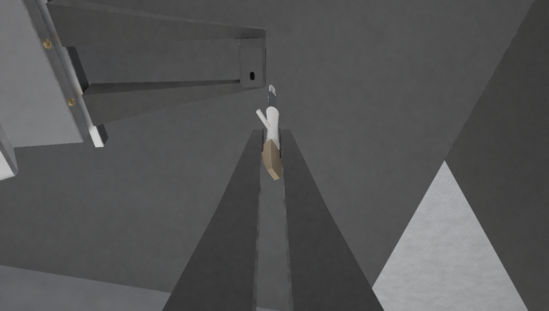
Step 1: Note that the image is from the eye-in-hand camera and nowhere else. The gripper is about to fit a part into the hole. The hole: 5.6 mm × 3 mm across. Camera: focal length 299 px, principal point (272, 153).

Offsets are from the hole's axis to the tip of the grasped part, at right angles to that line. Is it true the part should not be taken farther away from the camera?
Yes
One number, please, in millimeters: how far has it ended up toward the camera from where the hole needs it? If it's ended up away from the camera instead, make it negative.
-3.0 mm
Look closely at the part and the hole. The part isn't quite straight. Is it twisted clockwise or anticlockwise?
anticlockwise
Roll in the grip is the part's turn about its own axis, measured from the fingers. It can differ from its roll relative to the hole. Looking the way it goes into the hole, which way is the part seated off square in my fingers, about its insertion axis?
Counterclockwise
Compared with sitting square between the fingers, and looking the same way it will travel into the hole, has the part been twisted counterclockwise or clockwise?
counterclockwise
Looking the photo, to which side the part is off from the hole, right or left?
Right
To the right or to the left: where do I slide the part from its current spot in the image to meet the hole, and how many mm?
To the left, 12.6 mm
